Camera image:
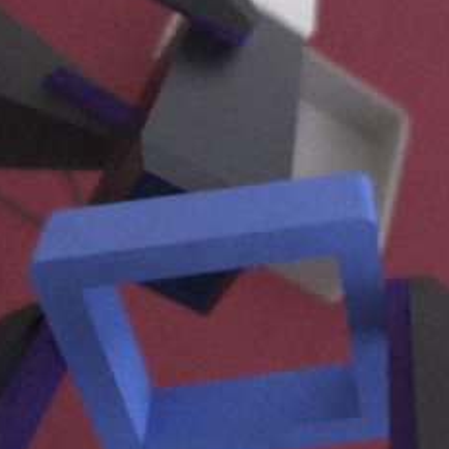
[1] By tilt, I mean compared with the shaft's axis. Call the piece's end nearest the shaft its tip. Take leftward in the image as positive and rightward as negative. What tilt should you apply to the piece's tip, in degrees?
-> -4°
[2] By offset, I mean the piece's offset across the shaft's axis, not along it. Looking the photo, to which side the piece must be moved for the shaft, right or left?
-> Left
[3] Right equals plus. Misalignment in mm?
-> 7.8 mm
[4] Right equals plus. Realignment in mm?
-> -7.8 mm
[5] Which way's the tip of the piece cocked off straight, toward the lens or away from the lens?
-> Toward
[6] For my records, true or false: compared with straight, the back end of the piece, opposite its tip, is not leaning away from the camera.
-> False
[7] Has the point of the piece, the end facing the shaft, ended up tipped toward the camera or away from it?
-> Toward the camera
